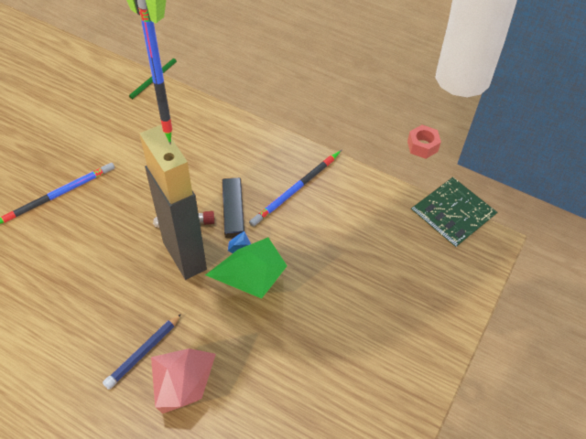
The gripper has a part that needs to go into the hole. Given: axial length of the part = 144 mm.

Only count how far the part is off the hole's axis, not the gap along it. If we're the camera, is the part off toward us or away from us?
away from us
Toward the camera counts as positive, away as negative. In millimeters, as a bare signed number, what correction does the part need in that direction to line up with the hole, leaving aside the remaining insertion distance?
3
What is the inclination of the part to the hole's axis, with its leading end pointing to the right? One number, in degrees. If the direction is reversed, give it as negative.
0
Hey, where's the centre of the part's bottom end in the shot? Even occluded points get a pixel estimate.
(170, 144)
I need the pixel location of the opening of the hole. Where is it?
(168, 156)
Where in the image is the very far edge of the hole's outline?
(168, 152)
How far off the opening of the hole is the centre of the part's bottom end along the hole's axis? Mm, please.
11 mm
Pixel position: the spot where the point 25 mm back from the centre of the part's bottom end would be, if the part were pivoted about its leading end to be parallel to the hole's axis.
(166, 122)
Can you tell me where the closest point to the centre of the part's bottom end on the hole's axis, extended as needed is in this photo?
(167, 148)
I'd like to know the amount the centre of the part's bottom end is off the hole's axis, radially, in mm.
4
